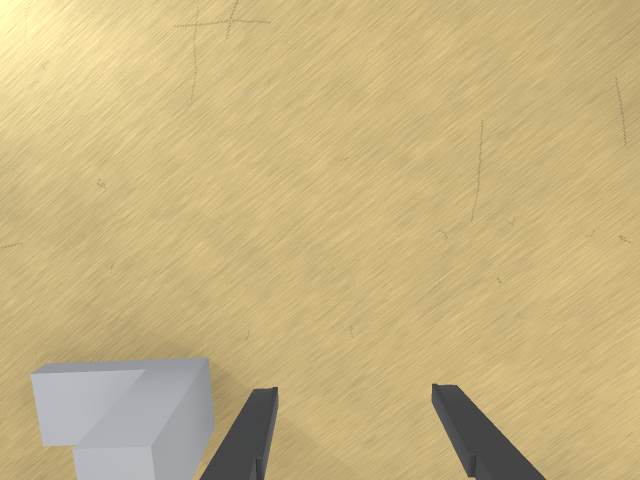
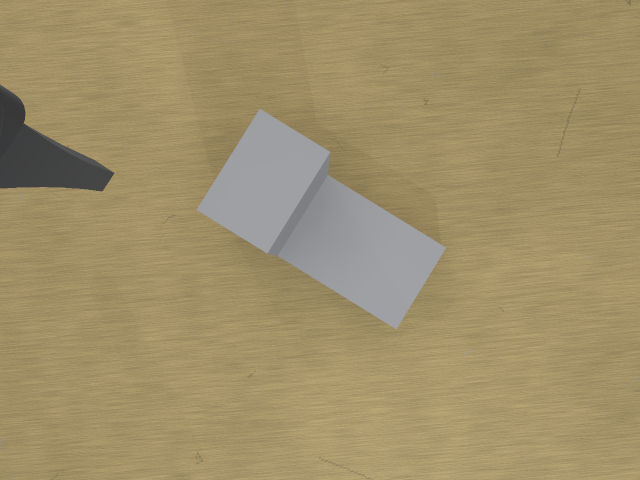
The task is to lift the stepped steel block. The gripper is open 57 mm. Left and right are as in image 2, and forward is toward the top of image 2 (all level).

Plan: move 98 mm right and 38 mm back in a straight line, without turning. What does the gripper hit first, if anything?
The stepped steel block
